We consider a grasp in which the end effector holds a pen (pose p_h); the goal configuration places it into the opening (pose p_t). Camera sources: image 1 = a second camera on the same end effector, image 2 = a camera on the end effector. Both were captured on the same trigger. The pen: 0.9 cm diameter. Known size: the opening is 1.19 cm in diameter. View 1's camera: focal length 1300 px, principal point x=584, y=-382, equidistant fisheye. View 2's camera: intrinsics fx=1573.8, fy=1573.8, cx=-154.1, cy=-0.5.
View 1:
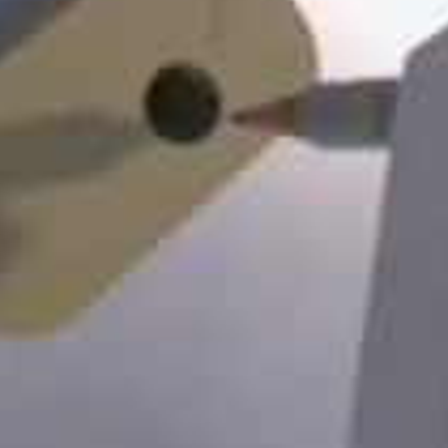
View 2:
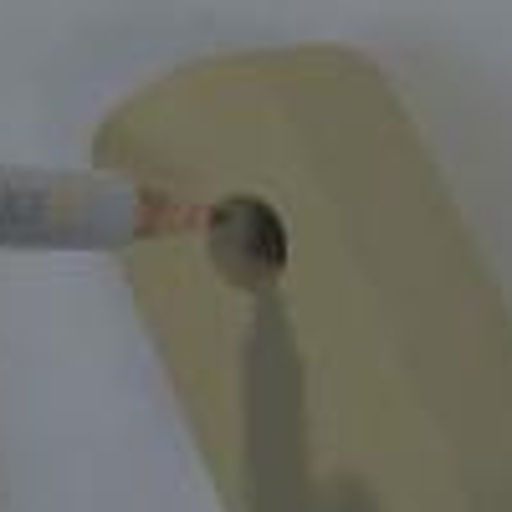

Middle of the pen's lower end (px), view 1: x=231, y=118
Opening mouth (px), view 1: x=183, y=103
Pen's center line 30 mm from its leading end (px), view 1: x=372, y=113
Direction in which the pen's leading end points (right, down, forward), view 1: [-0.75, 0.30, 0.59]
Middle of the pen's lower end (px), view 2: x=229, y=217
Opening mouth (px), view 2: x=245, y=242
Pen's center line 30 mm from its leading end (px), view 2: x=50, y=207
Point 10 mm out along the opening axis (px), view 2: x=194, y=255
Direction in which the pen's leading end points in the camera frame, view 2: [0.78, 0.12, 0.61]
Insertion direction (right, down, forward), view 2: [0.77, -0.05, 0.64]
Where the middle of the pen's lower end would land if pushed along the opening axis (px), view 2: x=262, y=210
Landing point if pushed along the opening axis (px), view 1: x=213, y=116

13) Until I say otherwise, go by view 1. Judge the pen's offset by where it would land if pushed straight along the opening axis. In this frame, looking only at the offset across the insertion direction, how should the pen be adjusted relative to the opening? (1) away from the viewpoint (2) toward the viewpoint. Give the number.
2

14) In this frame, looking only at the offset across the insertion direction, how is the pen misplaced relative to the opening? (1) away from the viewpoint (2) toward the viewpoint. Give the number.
1

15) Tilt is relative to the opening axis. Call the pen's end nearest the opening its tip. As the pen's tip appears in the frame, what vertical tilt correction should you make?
Tip tilted up

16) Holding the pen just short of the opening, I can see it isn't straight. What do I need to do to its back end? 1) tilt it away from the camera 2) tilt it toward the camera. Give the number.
2

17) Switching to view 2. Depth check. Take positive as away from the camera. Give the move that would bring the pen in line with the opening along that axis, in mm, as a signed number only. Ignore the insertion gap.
+3.6
